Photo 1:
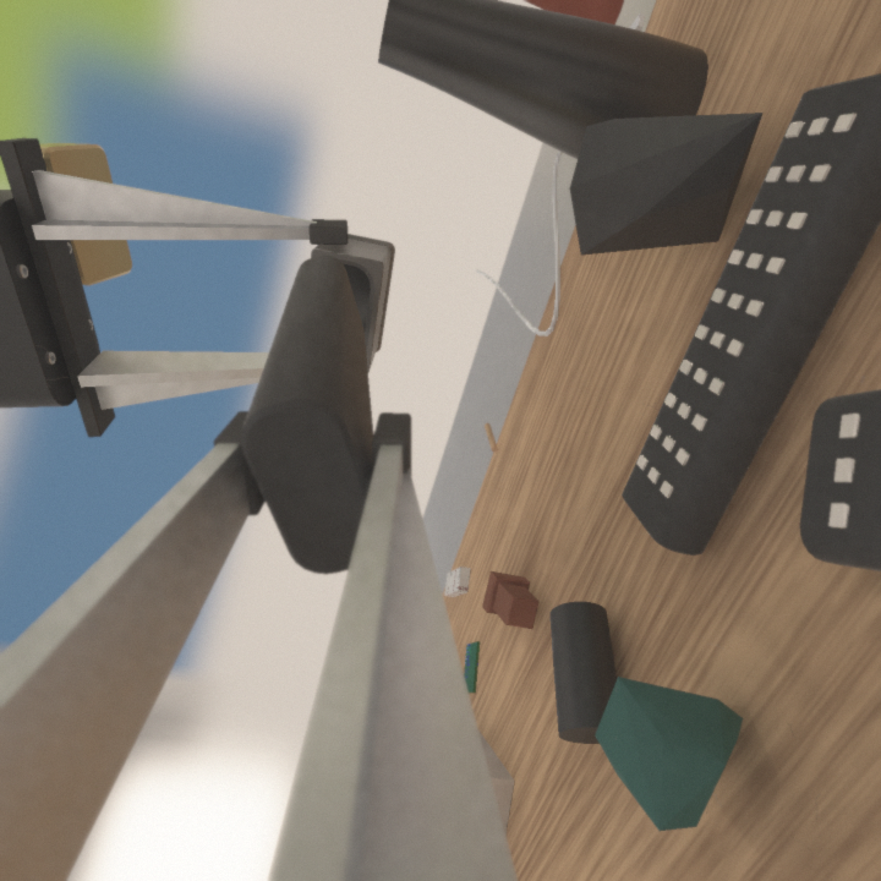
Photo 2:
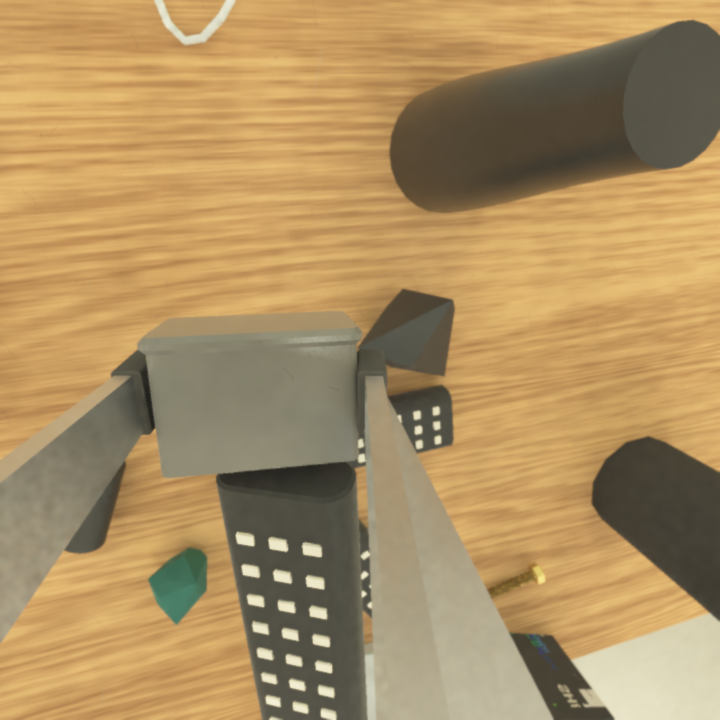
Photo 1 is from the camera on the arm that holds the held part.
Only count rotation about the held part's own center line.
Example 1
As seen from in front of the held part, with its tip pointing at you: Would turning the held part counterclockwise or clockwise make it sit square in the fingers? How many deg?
13 degrees counterclockwise

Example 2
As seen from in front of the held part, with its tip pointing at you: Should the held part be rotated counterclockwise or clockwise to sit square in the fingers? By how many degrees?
13 degrees counterclockwise
